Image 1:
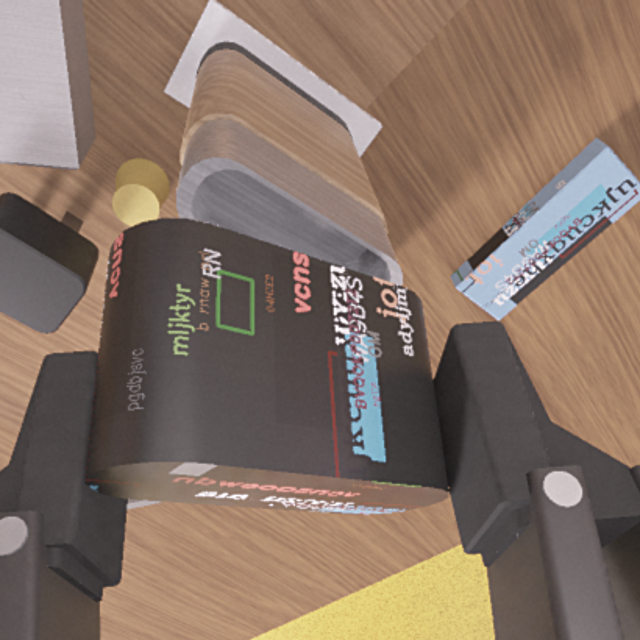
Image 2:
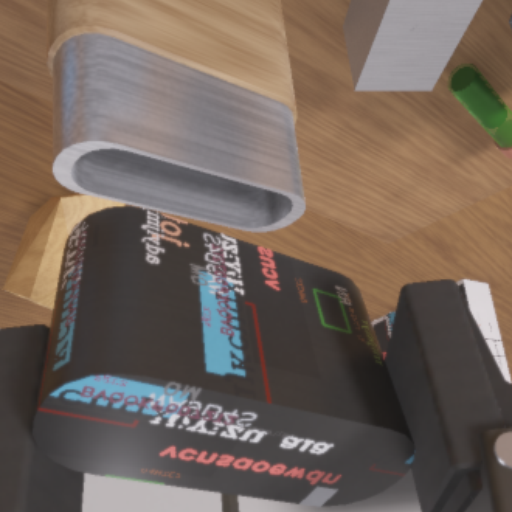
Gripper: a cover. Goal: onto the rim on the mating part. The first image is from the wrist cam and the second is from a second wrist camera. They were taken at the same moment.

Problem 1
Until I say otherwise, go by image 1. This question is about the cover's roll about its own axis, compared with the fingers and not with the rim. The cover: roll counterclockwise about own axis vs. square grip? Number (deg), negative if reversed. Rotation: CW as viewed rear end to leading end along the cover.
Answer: -31

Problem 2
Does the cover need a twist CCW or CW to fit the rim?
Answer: It needs a 5° twist CW.

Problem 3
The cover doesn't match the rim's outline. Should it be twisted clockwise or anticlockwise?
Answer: clockwise

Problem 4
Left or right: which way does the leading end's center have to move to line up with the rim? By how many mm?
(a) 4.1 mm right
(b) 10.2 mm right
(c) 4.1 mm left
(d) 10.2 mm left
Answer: a

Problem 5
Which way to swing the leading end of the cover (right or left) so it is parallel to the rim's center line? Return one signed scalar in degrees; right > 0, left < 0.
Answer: -4

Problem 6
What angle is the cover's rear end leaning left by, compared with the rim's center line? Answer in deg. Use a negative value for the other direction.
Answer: 4

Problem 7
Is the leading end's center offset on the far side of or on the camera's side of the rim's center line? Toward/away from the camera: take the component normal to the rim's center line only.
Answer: Camera's side

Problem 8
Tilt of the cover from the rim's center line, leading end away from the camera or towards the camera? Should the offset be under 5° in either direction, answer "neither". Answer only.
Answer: Towards

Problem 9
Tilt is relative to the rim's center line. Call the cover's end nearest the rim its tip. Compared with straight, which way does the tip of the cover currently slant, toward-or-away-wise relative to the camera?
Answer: Toward the camera
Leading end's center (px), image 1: (279, 290)
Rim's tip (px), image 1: (296, 246)
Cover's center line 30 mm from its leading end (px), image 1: (284, 462)
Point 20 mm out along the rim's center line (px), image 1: (305, 302)
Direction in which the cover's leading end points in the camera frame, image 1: [-0.04, -0.92, 0.39]
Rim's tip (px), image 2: (190, 193)
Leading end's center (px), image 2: (223, 289)
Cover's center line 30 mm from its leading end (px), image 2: (238, 424)
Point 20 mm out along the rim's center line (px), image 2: (198, 292)
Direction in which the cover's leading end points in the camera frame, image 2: [-0.11, -0.72, 0.68]
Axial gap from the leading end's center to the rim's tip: 19.0 mm
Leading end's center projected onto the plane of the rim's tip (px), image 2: (214, 197)
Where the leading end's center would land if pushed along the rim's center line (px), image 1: (274, 237)

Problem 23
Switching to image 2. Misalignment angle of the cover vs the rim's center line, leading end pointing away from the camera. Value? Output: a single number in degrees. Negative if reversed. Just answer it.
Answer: 26

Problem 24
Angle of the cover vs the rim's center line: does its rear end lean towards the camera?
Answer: Yes
